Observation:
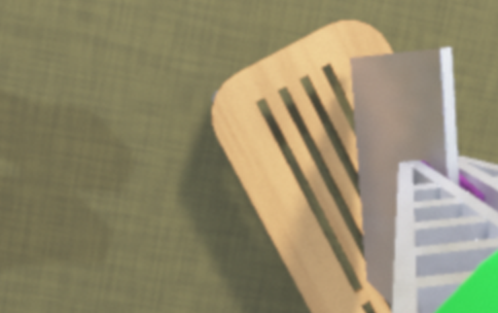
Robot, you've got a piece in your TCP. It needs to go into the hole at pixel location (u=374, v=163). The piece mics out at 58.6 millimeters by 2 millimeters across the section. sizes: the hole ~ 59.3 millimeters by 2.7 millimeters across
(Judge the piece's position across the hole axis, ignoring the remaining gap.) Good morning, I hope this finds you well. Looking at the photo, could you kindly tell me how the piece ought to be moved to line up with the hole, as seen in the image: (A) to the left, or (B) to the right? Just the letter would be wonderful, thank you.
B

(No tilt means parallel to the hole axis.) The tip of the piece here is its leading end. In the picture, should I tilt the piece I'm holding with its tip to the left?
No

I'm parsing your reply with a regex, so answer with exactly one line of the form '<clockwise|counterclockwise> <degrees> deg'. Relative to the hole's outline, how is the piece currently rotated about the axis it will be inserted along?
clockwise 22.5 deg

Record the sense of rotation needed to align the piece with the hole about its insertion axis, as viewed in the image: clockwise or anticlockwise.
anticlockwise

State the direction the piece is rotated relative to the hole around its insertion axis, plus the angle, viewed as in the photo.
clockwise, 22.5°
